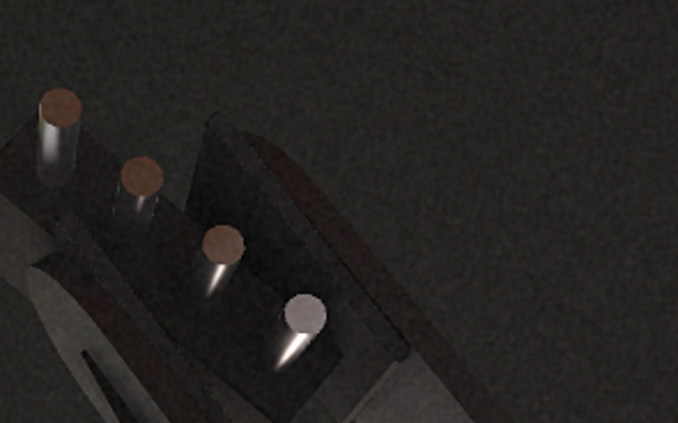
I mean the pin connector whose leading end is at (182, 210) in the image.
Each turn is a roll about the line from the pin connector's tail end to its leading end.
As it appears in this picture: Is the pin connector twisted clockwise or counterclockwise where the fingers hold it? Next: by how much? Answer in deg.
Counterclockwise, 14°
